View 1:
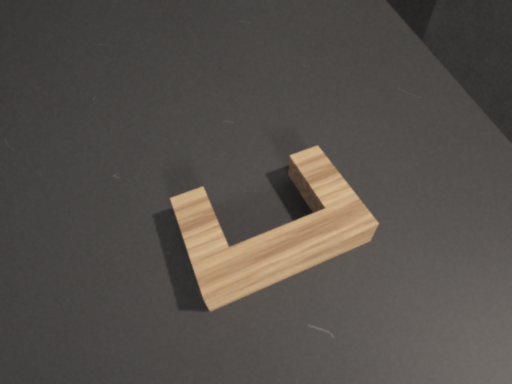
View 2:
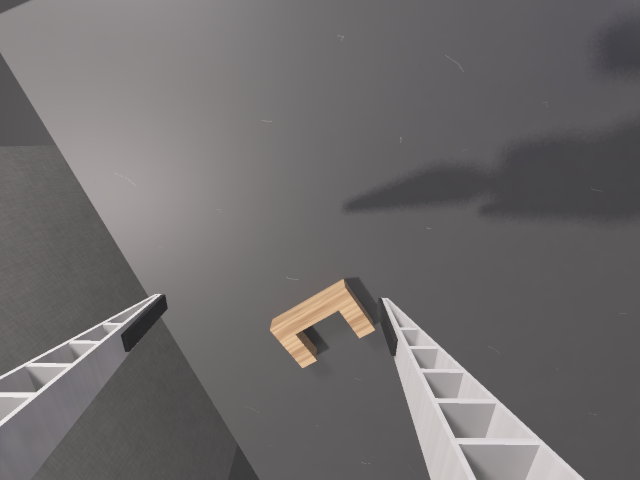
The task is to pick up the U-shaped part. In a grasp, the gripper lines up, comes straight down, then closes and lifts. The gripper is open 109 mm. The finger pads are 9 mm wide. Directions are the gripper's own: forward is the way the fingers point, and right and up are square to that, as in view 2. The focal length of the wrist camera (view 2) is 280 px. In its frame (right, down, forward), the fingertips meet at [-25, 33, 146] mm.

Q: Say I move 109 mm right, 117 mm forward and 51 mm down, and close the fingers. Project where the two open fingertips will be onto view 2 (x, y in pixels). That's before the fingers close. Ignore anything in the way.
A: [348, 283] and [459, 285]

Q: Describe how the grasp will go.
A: A finger hits the U-shaped part on the way in.

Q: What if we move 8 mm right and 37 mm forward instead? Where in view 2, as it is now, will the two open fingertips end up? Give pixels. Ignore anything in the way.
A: [208, 269] and [378, 273]

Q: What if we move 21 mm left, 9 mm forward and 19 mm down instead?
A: [142, 320] and [333, 323]

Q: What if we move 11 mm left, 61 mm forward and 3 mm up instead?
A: [194, 250] and [346, 253]

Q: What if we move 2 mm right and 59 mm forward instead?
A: [211, 256] and [363, 259]
